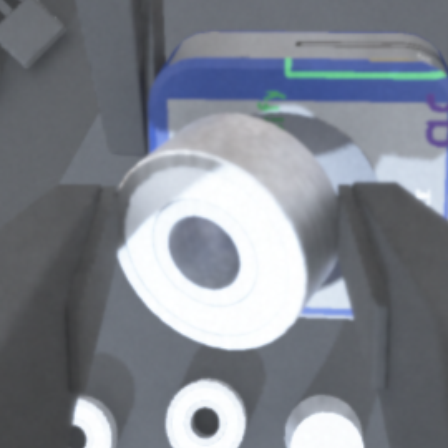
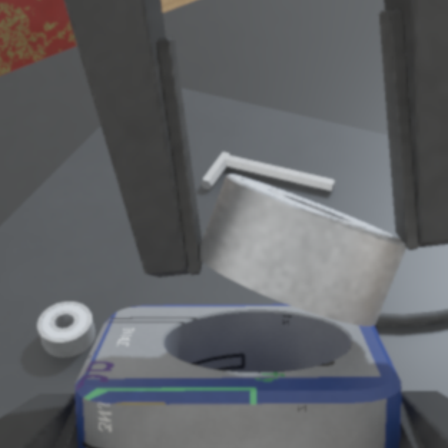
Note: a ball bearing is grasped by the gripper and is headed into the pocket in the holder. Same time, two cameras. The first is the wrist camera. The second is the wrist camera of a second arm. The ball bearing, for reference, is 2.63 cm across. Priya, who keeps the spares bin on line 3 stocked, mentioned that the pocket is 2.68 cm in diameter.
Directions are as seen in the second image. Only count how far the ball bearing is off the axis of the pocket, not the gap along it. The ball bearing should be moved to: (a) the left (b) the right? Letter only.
a

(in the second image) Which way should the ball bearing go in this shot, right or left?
It should go left.

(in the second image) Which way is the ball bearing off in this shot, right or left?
It's off to the right.

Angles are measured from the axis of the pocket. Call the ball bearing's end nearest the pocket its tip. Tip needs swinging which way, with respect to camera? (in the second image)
Away from the camera.

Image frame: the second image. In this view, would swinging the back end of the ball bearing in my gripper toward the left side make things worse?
No

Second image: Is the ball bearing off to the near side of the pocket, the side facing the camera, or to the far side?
near
